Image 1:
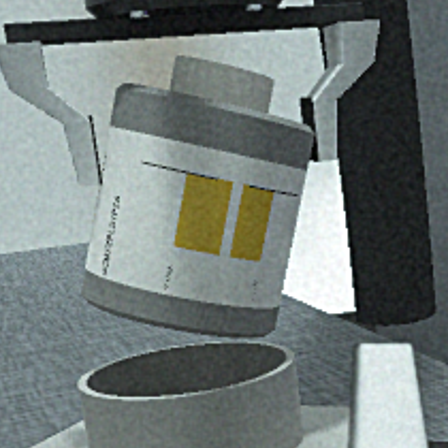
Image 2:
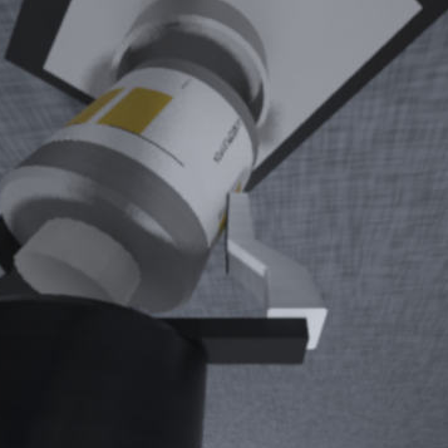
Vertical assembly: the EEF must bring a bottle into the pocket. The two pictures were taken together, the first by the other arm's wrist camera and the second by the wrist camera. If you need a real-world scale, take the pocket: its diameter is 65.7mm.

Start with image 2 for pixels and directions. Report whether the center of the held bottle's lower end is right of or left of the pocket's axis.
right
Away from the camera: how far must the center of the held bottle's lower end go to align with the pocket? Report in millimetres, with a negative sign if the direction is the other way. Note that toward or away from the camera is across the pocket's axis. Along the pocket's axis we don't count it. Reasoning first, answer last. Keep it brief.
Image 2: leading end at (188, 130), pocket at (191, 98)
Image 1: leading end at (179, 315), pocket at (188, 367)
Let g be the gap along the axis, d the offset away from image 2's camera, and s the offset to the right in image 2
s ≈ 1.4 mm
In image 2 it looks 13.1 mm out along the axis: 0.5 g + 0.87 d - 0.01 s = 13.1
In image 1 it looks 17.5 mm out along the axis: 0.97 g + 0.23 d + 0.04 s = 17.5
Solving: g = 16.7 mm, d = 5.5 mm
Final answer: -5.5
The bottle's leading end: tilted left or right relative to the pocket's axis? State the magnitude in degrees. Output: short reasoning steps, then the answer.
Leading end at (188, 130)
50 mm back along its center line: (126, 210)
If it were straight, that would be at (172, 216)
The difference has a component of 46.5 px left
At about 3.09 px/mm, that's 46.5 / 3.09 = 15.0 mm
Its tail end leans asin(15.0 / 50) = 17° that way, so its leading end points right
Final answer: 17° right
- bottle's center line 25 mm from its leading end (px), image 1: (193, 242)
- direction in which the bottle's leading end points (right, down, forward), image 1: [-0.22, 0.96, 0.15]
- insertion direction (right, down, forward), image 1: [0.08, 0.96, 0.26]
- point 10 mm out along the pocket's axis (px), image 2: (188, 110)
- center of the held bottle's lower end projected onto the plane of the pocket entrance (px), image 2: (192, 109)
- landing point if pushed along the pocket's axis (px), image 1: (186, 363)
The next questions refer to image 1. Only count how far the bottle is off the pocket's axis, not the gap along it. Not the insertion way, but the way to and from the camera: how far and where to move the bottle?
5.7 mm closer to the camera
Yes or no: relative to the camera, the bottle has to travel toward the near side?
Yes
